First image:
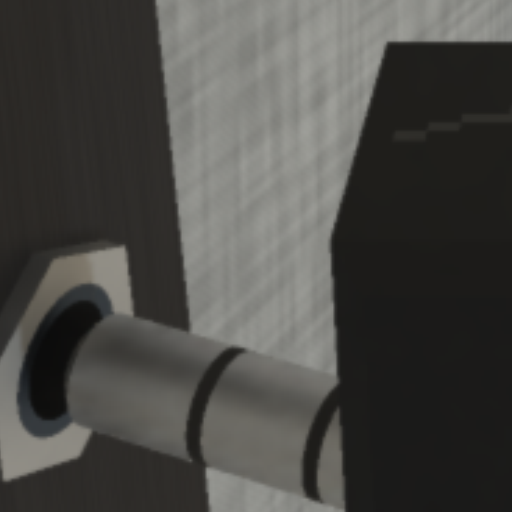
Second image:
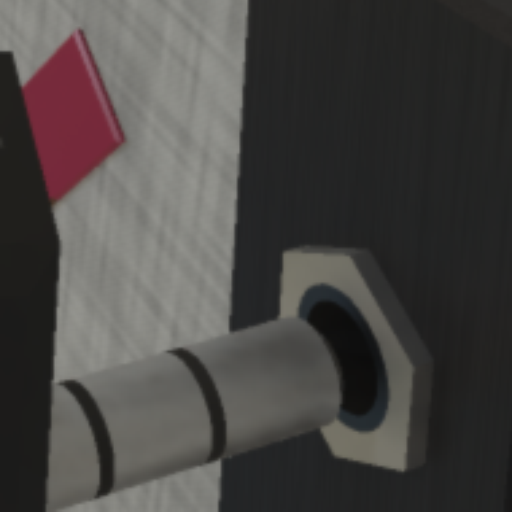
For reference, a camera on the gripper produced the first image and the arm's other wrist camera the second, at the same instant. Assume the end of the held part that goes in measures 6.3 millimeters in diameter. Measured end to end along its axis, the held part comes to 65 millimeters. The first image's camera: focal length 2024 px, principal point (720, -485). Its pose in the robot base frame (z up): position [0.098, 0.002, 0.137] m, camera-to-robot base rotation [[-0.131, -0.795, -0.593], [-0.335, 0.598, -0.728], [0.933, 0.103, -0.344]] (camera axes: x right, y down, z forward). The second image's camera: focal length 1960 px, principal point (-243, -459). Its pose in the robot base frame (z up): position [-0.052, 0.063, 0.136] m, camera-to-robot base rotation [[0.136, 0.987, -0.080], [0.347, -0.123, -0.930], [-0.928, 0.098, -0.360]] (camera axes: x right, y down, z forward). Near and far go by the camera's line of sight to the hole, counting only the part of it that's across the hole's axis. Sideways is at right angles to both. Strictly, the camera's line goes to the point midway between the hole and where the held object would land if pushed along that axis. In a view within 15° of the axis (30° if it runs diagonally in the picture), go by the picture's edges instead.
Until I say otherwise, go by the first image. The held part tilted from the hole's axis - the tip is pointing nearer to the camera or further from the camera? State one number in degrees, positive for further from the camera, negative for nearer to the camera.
0
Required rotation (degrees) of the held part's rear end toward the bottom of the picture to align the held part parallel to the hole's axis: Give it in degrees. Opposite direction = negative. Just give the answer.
0
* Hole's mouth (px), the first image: (66, 359)
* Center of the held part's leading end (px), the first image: (89, 365)
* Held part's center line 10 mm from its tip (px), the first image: (233, 409)
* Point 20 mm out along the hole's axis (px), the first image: (362, 448)
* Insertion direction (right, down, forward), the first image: [-0.93, -0.10, 0.34]
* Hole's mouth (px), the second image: (341, 357)
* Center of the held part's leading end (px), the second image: (319, 366)
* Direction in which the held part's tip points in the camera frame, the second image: [0.93, -0.10, 0.36]
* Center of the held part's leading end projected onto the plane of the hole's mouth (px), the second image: (342, 360)
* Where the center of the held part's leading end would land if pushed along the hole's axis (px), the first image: (65, 358)
